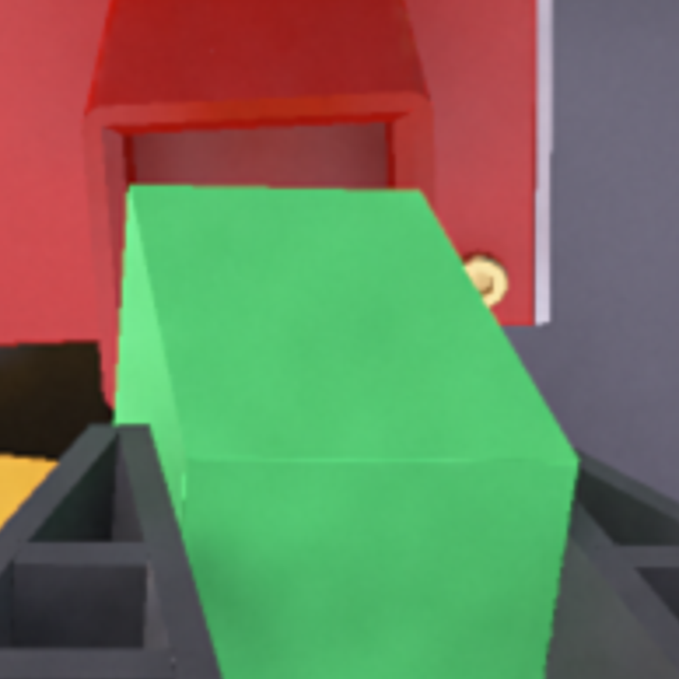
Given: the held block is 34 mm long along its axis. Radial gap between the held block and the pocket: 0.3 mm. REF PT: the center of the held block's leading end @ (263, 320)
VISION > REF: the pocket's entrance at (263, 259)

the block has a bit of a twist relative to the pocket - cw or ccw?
cw
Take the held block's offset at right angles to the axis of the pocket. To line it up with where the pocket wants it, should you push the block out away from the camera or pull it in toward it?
Push out
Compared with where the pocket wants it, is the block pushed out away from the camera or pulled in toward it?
Pulled in
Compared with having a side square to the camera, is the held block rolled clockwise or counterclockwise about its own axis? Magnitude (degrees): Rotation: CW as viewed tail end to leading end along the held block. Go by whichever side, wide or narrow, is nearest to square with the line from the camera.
clockwise, 21°
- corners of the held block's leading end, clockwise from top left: (129, 184), (420, 191), (389, 447), (113, 444)
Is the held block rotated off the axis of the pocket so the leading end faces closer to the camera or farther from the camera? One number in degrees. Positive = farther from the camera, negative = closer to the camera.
1
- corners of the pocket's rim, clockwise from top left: (120, 141), (395, 128), (400, 372), (139, 381)
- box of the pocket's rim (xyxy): [120, 128, 400, 381]
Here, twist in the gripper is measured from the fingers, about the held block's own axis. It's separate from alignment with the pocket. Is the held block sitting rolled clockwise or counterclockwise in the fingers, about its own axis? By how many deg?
0°
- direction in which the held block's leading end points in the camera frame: [-0.07, -0.35, 0.93]
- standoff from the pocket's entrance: 14 mm
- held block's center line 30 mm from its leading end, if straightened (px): (268, 592)
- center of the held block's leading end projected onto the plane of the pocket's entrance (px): (261, 232)
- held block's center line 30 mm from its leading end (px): (350, 584)
